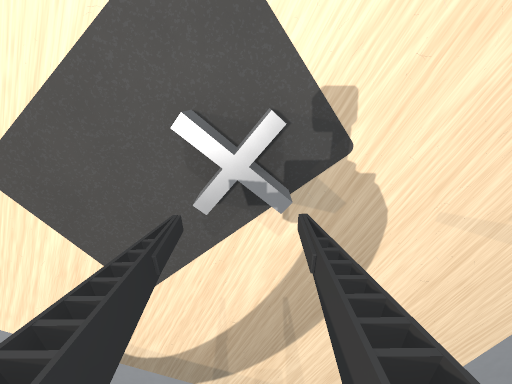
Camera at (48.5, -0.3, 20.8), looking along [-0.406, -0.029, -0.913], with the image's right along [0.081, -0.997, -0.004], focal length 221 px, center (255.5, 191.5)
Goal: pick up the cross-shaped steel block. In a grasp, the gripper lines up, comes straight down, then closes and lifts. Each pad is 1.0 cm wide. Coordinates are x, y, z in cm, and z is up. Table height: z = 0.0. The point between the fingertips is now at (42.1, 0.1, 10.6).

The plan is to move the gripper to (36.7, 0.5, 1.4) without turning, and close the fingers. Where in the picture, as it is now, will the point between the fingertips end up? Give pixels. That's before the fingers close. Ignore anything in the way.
(239, 219)

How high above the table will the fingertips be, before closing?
1.4 cm

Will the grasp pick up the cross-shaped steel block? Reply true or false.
false

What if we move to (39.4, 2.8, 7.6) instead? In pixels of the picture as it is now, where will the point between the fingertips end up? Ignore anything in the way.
(201, 229)

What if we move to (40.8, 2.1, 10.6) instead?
(203, 240)

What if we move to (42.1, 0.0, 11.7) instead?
(240, 234)

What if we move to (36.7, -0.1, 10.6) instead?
(238, 295)

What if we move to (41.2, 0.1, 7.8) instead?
(242, 211)

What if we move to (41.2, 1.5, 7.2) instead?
(221, 207)

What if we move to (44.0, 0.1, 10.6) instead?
(241, 190)

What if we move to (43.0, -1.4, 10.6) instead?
(269, 210)
